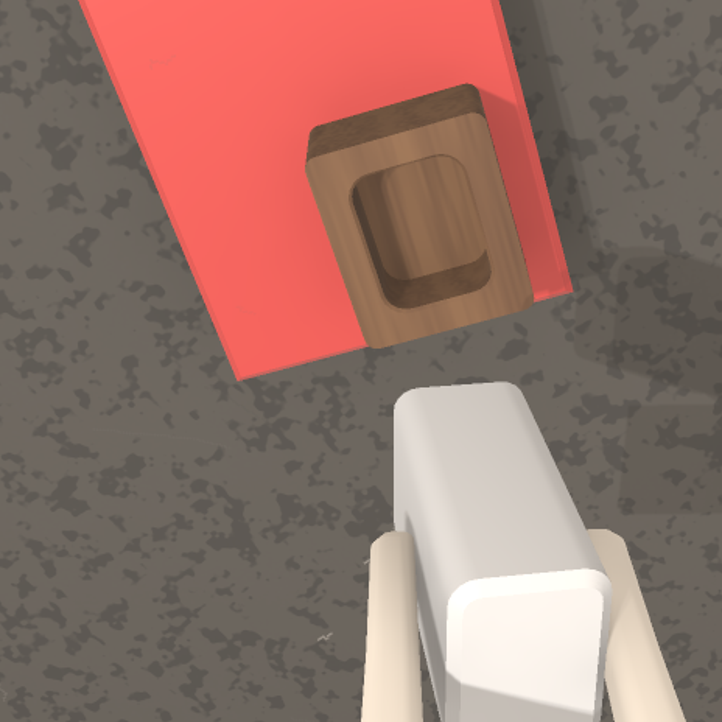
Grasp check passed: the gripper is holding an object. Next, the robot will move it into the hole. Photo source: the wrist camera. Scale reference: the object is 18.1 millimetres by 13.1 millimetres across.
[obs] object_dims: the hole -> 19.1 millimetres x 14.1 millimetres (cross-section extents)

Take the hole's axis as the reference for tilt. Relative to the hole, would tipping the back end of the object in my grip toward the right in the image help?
No
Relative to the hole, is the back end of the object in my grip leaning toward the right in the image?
Yes
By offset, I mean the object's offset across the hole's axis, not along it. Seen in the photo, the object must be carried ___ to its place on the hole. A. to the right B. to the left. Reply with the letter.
B
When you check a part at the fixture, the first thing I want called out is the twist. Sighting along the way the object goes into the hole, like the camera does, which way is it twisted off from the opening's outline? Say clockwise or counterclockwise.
clockwise
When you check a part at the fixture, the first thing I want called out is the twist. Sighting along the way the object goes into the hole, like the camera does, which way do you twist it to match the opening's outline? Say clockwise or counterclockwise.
counterclockwise
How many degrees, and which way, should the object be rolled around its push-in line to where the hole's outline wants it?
16° counterclockwise.
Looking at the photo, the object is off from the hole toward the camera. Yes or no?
No
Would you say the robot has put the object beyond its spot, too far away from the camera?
Yes
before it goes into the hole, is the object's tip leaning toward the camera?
no
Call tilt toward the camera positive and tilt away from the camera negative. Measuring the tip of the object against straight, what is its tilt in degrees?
-2°
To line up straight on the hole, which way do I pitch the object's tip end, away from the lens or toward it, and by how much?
Toward the lens, 2°
